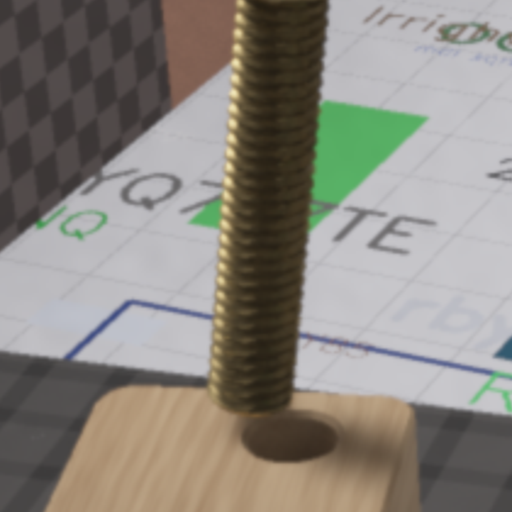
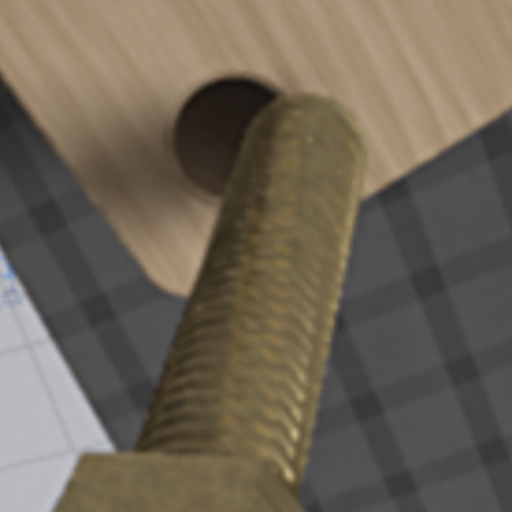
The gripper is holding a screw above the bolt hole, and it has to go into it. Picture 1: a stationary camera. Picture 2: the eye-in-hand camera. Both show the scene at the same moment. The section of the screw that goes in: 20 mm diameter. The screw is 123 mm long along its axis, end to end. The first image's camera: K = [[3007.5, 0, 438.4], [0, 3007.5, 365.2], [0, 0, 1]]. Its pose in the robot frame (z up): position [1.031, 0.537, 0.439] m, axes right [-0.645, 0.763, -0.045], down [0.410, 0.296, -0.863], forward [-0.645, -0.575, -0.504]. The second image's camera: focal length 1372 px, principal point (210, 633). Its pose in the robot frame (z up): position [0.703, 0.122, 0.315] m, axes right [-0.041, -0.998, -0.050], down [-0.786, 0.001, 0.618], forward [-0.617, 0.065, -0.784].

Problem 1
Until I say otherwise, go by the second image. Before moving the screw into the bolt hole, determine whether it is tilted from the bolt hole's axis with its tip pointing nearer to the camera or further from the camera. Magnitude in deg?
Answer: nearer, 5 degrees

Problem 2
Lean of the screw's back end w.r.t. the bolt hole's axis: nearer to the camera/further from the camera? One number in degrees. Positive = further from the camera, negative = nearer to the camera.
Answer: 5

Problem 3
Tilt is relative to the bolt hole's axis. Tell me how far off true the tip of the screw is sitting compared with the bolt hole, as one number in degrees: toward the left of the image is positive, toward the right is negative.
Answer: -7°
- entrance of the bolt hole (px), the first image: (292, 435)
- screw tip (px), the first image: (250, 395)
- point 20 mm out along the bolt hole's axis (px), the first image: (286, 358)
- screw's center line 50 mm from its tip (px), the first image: (267, 198)
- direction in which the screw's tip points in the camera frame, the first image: [-0.10, 0.85, 0.52]
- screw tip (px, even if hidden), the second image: (306, 151)
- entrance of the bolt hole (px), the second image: (233, 142)
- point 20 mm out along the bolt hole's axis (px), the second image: (228, 187)
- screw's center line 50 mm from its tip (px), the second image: (261, 312)
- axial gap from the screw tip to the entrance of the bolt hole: 0.66 cm
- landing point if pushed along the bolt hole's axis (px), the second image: (306, 138)
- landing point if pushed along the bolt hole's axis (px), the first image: (252, 420)

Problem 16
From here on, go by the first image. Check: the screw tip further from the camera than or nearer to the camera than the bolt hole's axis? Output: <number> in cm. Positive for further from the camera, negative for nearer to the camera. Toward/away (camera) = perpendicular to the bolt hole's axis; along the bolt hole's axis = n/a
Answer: 0.81

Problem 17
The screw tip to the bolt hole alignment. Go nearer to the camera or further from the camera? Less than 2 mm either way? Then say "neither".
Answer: nearer
